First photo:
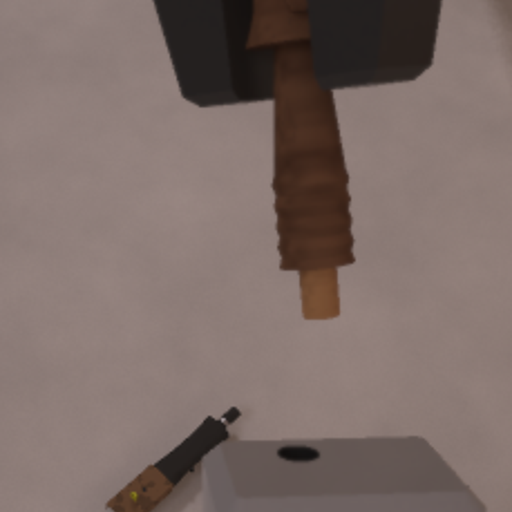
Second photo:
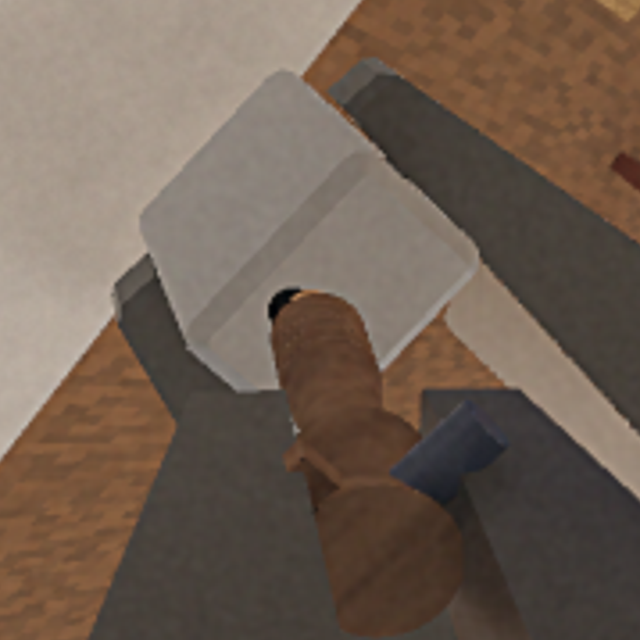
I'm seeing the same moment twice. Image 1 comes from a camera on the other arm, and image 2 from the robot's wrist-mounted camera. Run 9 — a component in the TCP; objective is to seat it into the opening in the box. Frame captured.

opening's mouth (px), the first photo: (298, 453)
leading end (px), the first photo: (321, 316)
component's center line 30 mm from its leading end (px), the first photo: (297, 28)
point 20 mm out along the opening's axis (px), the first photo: (305, 270)
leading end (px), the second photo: (310, 309)
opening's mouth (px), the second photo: (291, 309)
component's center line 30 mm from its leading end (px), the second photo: (359, 487)
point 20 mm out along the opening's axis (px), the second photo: (345, 398)
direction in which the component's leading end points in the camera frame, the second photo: [0.00, -0.23, 0.97]
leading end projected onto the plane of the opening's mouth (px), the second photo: (275, 255)
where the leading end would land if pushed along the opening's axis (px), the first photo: (316, 435)
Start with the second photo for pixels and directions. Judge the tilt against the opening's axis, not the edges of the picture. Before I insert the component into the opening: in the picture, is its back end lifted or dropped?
Dropped
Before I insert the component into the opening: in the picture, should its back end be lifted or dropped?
Lifted
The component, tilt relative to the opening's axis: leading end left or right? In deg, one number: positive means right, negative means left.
8
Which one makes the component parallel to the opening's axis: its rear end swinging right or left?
right
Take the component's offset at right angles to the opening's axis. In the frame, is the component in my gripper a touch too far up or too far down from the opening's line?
up
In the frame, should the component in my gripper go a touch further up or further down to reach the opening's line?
down
